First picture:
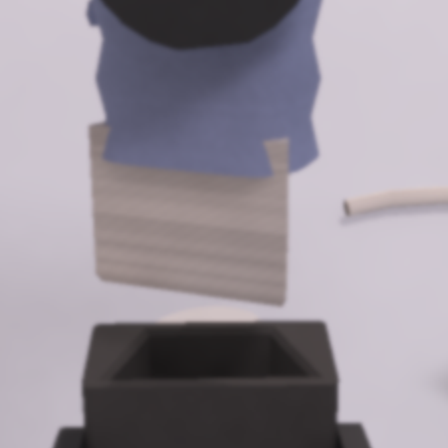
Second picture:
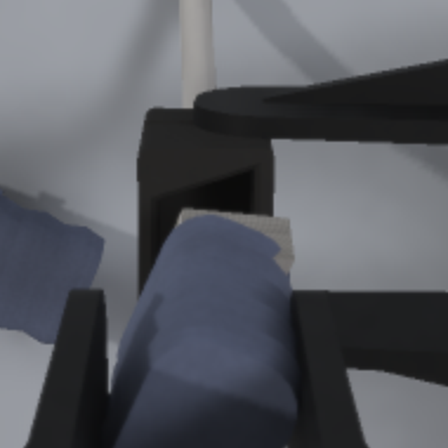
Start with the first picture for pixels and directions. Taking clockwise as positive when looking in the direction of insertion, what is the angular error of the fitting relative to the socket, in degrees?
23°
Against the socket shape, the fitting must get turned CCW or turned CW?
CCW
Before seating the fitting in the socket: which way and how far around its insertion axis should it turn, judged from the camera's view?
counterclockwise 23°
